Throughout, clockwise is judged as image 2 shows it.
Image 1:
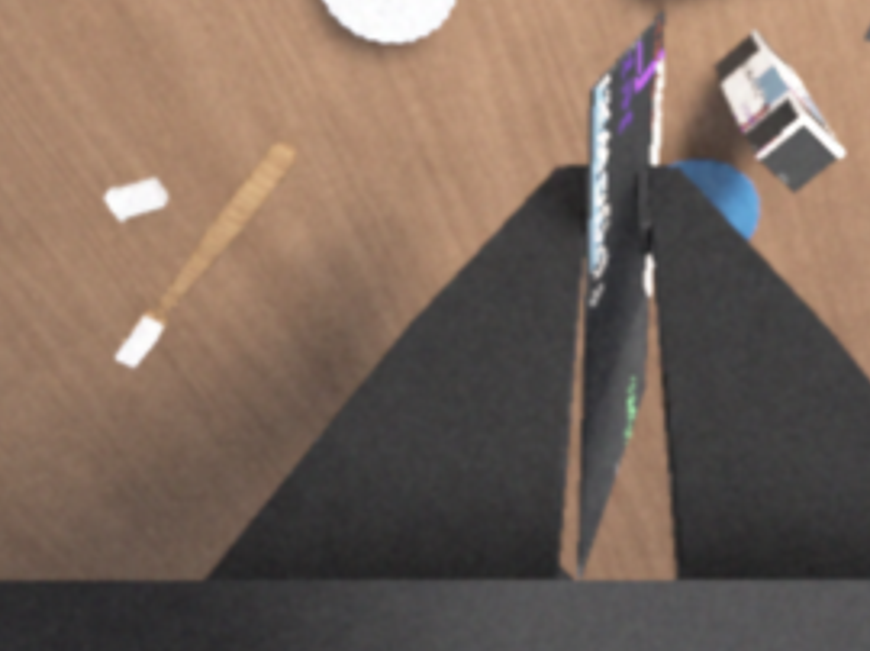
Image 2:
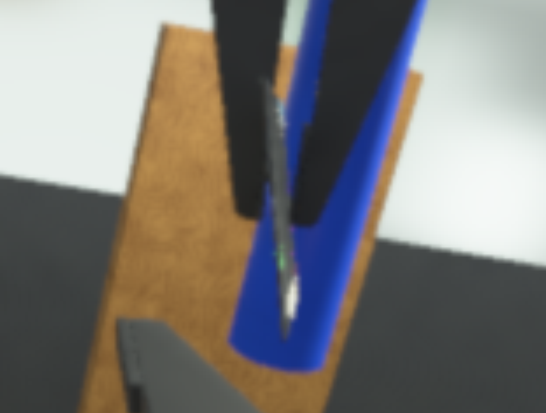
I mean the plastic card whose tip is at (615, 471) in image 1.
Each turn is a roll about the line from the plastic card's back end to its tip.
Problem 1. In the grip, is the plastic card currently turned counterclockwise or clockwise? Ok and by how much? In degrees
counterclockwise, 13°
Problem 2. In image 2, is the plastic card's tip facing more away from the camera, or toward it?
toward
